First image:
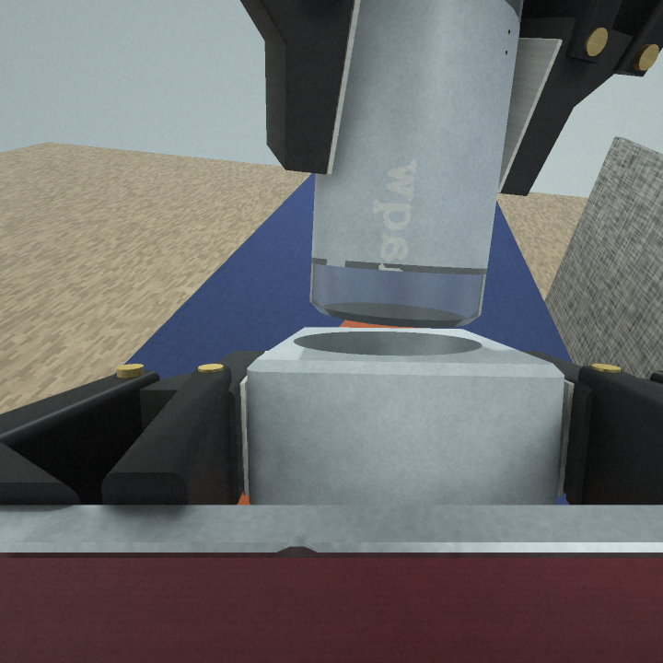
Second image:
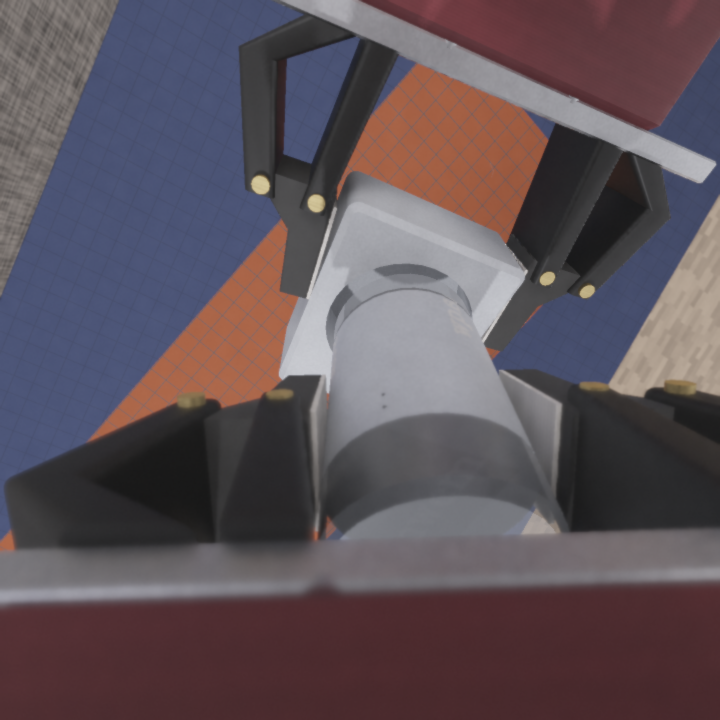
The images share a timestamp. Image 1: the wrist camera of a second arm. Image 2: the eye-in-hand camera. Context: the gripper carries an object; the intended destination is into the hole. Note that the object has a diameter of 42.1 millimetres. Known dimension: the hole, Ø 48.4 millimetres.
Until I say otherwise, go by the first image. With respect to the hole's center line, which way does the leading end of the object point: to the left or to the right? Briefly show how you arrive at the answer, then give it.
Leading end at (392, 312)
50 mm back along its center line: (411, 97)
If it were straight, that would be at (396, 105)
The difference has a component of 14.6 px to the right
At about 4.33 px/mm, that's 14.6 / 4.33 = 3.4 mm
Its rear end leans asin(3.4 / 50) = 4° that way, so its leading end points to the left
So: left

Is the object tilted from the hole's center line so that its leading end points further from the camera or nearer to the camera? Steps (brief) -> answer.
Leading end at (392, 312)
50 mm back along its center line: (411, 97)
If it were straight, that would be at (396, 105)
The difference has a component of 9.0 px nearer to the camera
At about 2.02 px/mm, that's 9.0 / 2.02 = 4.5 mm
Its rear end leans asin(4.5 / 50) = 5° that way, so its leading end points further from the camera
So: further

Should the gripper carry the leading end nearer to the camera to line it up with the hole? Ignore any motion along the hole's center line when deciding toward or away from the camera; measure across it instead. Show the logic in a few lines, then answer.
The first image: leading end at (392, 312), hole at (384, 340)
The second image: leading end at (401, 334), hole at (398, 329)
Let g be the gap along the axis, d the offset away from the first image's camera, and s the offset to the right in the first image
s ≈ 1.7 mm
In the first image it looks 7.1 mm out along the axis: 0.99 g + 0.13 d = 7.1
In the second image it looks 0.7 mm across the axis (right is positive): -0.62 d - 0.79 s = 0.7
Solving: g = 7.6 mm, d = -3.3 mm
So: no
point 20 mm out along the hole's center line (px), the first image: (386, 264)
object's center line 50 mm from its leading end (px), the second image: (422, 453)
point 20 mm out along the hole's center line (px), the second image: (405, 370)
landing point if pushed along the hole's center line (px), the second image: (399, 320)
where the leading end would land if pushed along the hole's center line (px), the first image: (391, 342)
